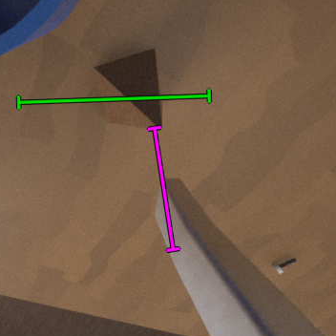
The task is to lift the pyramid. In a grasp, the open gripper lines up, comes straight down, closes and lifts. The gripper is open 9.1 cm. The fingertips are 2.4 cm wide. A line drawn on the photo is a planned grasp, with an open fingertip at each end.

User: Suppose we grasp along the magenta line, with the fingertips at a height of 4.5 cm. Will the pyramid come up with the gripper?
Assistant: No.
